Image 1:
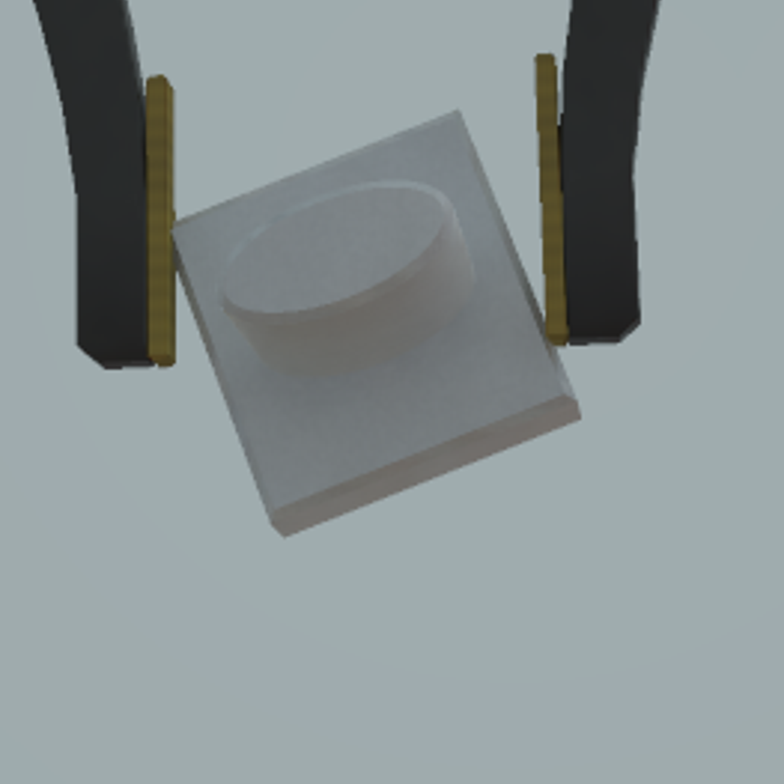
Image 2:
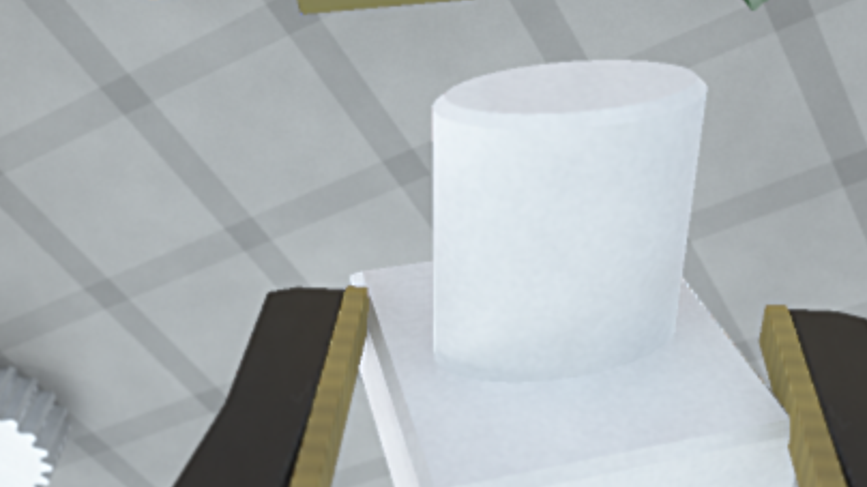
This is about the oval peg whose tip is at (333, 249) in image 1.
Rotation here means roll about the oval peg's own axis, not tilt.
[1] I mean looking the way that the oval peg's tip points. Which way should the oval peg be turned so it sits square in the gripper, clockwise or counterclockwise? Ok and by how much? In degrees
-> Counterclockwise, 19°
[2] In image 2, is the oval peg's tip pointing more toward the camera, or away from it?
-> Toward
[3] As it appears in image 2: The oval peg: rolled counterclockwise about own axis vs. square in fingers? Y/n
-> Yes
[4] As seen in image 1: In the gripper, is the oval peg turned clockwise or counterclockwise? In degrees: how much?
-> Counterclockwise, 19°
